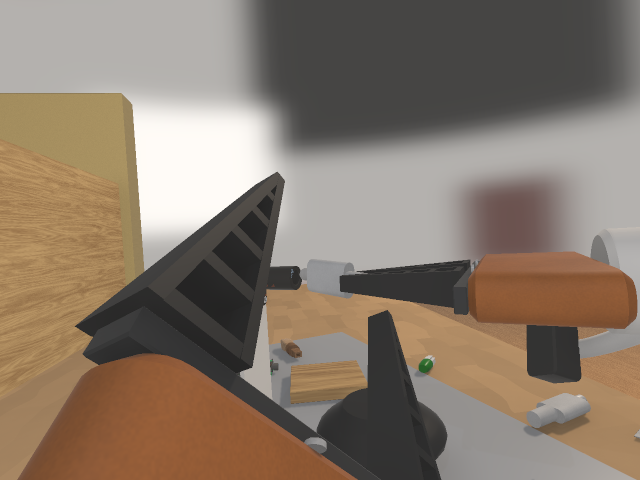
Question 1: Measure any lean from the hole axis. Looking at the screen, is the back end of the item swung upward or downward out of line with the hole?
downward
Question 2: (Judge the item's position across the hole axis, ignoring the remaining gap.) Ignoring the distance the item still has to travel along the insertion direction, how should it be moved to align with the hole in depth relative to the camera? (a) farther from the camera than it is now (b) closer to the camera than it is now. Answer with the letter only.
b
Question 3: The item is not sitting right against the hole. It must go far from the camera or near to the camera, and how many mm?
Near to the camera, by 3.6 mm.
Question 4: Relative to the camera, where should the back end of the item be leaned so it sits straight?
Away from the camera
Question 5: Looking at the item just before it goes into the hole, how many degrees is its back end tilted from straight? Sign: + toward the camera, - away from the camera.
+16°
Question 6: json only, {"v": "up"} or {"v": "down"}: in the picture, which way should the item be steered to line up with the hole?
{"v": "down"}
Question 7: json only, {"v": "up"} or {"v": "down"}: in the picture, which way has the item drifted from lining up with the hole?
{"v": "up"}
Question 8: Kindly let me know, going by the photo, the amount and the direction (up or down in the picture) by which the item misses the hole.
Up, 3.2 mm
